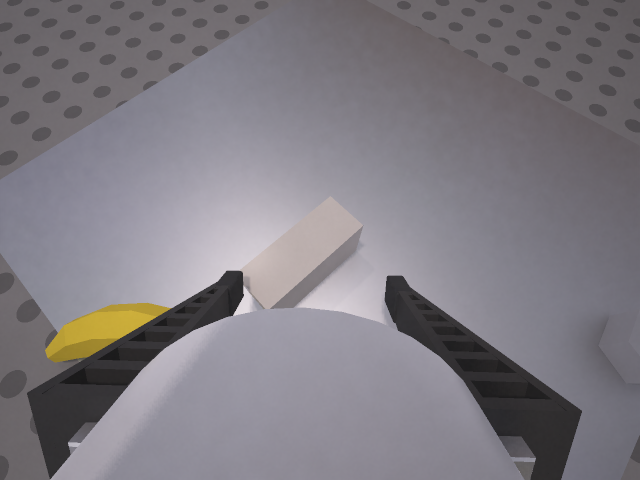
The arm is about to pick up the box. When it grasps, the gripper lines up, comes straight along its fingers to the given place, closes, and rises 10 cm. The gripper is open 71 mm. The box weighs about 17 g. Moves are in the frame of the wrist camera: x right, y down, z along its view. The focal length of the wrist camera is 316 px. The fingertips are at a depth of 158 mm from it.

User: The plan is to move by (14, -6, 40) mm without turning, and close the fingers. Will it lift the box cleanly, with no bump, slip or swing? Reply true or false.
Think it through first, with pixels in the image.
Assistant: Open fingertips: (280, 266) and (393, 269)
Their height above the table: 9 mm
Way in: a finger hits the box at (263, 307).
Answer: false

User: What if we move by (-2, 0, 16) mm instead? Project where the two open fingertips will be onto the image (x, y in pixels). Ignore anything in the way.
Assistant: (246, 280) and (375, 284)

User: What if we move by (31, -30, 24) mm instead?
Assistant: (307, 225) and (430, 229)

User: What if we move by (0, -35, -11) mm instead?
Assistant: (238, 212) and (389, 217)
